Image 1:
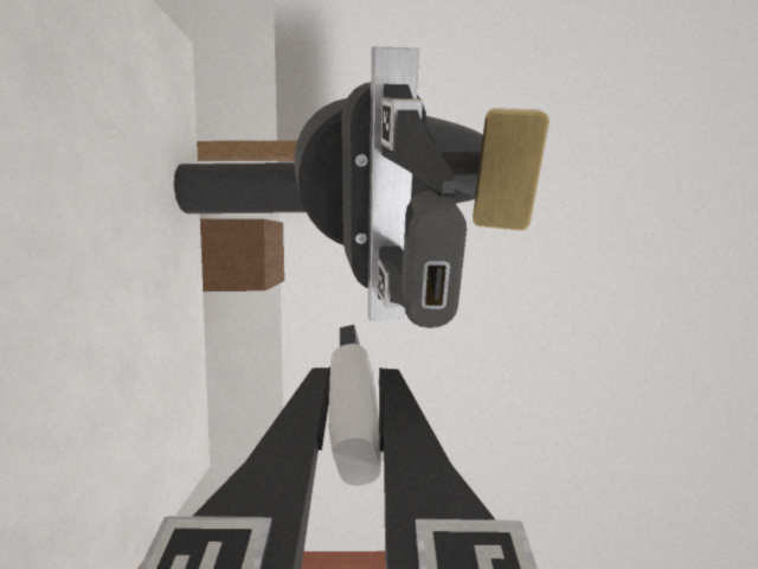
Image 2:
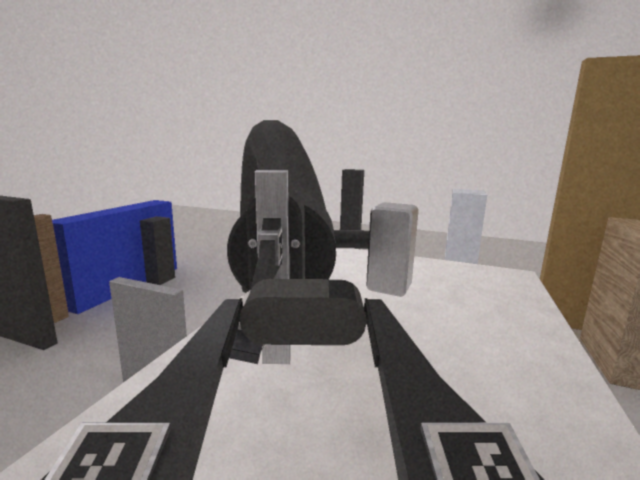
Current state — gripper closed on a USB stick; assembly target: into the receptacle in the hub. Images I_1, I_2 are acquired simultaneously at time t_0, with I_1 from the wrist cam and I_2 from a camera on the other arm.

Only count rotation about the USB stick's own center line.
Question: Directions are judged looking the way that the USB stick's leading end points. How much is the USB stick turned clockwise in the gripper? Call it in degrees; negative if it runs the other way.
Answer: -13

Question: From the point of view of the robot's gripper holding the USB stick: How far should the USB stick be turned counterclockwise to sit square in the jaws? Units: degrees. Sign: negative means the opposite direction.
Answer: -13

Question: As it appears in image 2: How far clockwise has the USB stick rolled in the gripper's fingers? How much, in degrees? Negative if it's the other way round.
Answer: +13
